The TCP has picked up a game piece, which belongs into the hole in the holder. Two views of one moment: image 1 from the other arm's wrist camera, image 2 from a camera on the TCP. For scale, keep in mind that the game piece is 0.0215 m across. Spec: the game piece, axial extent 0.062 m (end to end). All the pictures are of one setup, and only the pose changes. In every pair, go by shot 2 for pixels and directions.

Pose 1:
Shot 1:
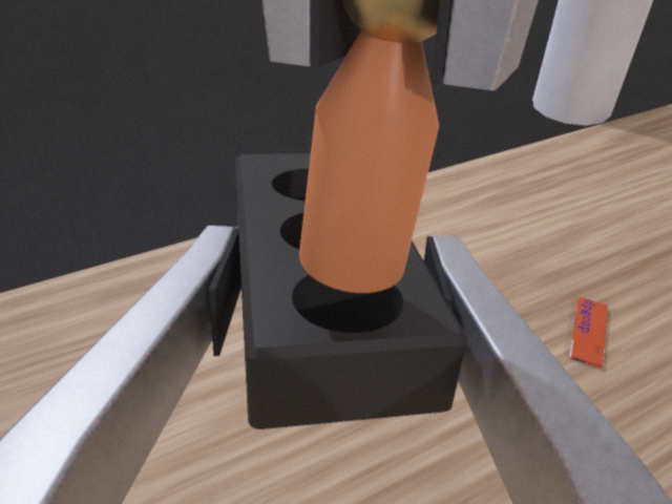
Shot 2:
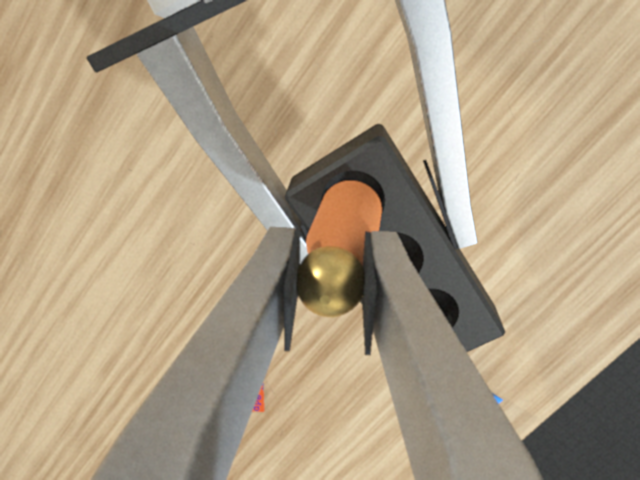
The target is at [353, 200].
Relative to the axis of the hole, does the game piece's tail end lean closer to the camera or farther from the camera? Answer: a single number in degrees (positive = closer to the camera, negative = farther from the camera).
0
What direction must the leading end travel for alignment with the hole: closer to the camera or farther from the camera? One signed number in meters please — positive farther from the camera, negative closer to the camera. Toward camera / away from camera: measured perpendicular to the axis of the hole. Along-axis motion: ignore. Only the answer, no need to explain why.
+0.0006
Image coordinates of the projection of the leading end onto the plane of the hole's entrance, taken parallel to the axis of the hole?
[352, 199]
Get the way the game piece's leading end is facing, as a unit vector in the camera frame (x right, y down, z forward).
[0.16, -0.42, 0.89]

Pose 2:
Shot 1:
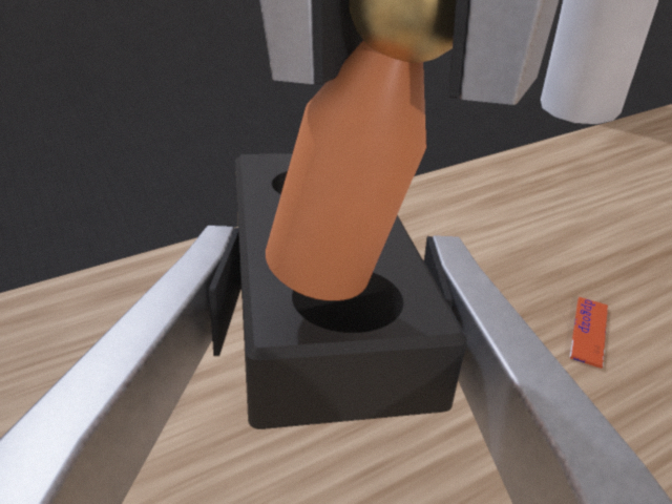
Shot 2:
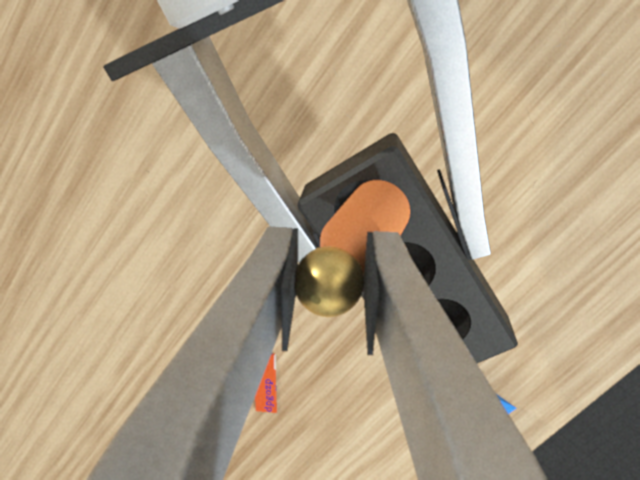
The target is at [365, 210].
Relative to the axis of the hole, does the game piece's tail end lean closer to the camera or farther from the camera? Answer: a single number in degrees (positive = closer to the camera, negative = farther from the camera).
-1
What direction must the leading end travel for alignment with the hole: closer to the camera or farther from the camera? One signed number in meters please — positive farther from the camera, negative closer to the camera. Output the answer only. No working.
+0.0049
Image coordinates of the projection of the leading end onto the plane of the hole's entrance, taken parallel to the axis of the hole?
[380, 199]
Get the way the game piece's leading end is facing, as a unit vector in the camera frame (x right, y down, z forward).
[0.36, -0.42, 0.83]

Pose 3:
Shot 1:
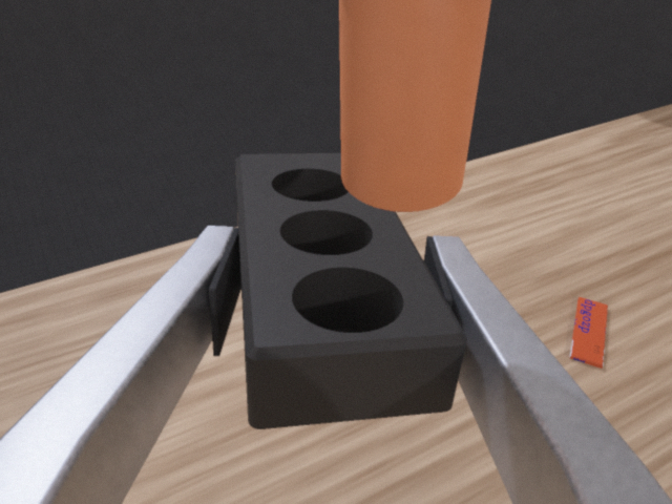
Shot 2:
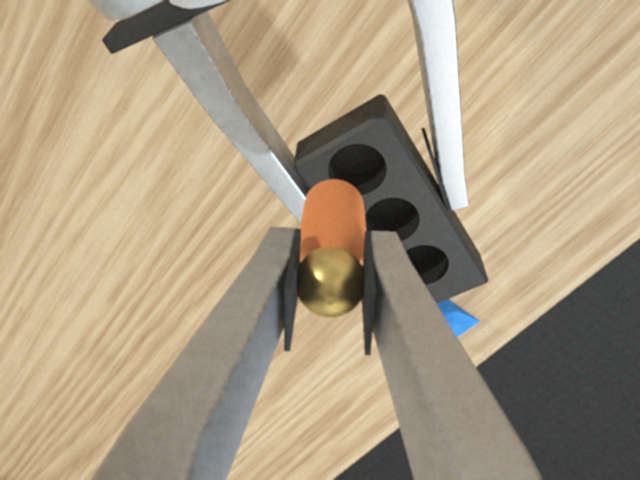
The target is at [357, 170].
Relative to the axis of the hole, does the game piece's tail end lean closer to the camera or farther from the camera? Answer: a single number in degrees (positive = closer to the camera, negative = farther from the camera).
+11
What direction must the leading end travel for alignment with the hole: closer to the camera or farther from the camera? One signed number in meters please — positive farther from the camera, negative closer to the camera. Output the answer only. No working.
+0.0020
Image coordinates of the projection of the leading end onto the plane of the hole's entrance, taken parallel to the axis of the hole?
[335, 166]
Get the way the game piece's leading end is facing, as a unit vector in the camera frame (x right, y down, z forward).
[0.04, -0.44, 0.90]

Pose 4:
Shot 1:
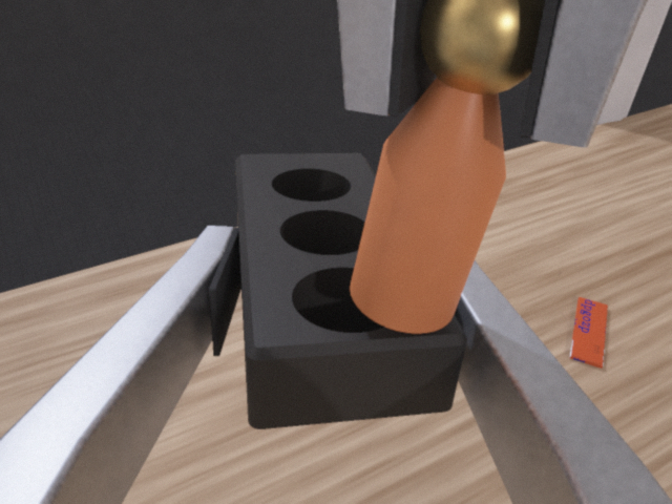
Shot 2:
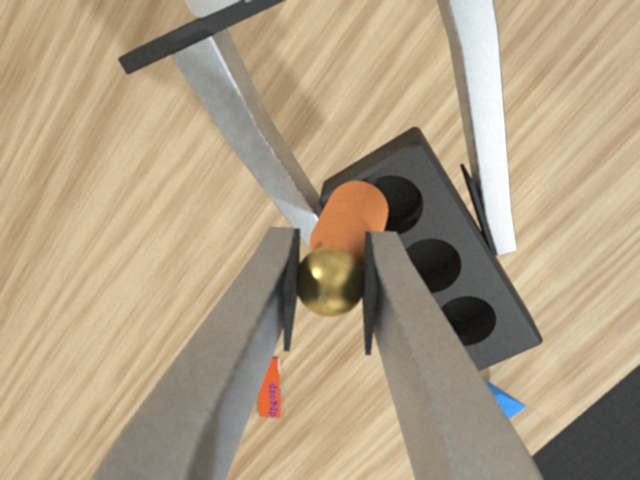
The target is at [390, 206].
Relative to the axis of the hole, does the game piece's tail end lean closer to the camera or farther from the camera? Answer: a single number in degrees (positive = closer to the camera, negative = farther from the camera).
+1
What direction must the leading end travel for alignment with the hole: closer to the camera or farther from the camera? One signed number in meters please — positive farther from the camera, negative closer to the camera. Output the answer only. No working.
+0.0012
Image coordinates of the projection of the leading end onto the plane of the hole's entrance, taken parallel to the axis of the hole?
[358, 205]
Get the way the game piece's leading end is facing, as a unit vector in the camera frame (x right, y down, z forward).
[0.20, -0.42, 0.88]

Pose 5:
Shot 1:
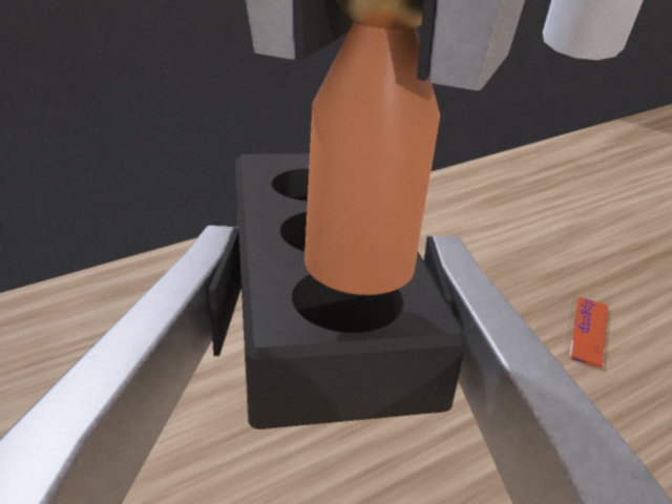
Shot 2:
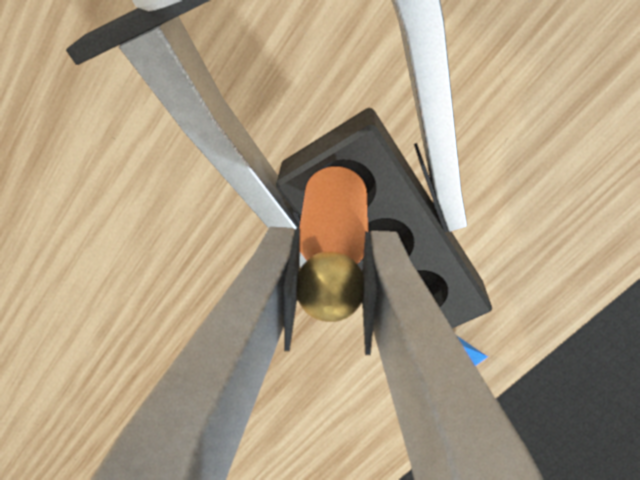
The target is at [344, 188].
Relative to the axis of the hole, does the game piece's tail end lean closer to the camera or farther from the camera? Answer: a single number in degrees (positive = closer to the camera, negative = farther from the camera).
-1
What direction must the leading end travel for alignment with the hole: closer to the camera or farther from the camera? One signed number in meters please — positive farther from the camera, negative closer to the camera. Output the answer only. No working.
+0.0035
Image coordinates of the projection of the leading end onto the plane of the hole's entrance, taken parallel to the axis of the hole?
[336, 179]
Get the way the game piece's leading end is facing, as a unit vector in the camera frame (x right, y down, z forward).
[0.05, -0.55, 0.83]
